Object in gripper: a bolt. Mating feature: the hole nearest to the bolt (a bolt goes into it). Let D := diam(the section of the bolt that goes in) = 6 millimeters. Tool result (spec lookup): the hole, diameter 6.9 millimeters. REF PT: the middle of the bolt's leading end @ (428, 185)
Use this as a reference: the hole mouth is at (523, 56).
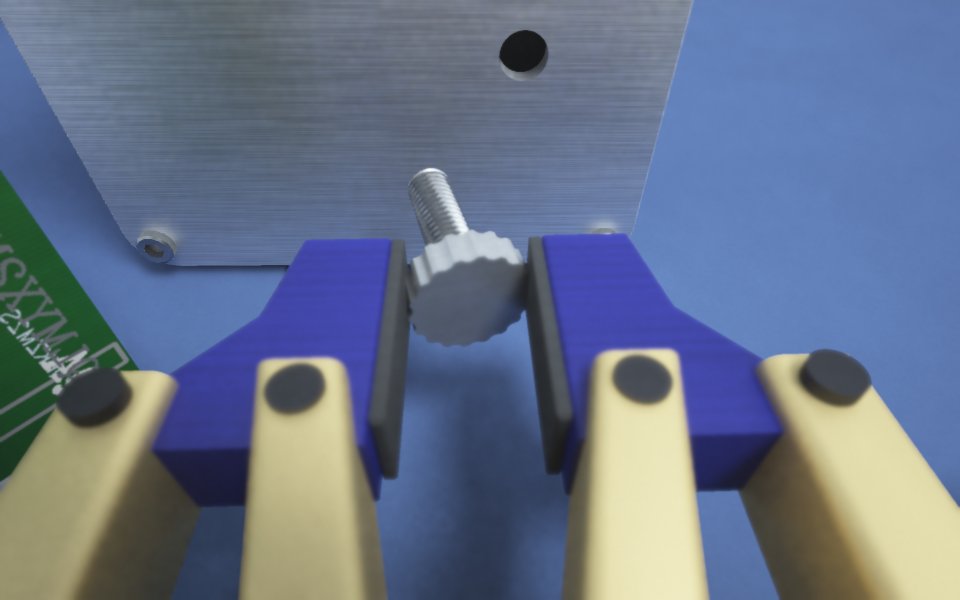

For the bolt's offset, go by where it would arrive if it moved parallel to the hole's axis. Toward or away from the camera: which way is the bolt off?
Away from the camera
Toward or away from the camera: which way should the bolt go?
Toward the camera
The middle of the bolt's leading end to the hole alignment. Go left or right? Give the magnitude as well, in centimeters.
1.40 cm right
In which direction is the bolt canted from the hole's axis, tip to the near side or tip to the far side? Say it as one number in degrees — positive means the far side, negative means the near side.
-4
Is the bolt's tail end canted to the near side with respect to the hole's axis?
no
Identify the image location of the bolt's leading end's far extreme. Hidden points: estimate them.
(430, 202)
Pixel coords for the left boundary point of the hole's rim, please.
(499, 57)
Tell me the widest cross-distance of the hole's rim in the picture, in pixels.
52
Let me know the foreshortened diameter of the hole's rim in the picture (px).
48
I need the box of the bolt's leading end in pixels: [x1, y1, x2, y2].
[408, 167, 448, 203]
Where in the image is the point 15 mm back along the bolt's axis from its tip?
(455, 257)
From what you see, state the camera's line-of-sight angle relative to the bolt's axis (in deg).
37
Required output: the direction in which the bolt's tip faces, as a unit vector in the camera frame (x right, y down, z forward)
[-0.27, -0.72, 0.64]
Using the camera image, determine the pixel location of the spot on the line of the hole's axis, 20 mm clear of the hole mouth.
(538, 123)
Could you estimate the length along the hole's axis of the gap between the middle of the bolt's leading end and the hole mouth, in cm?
1.35
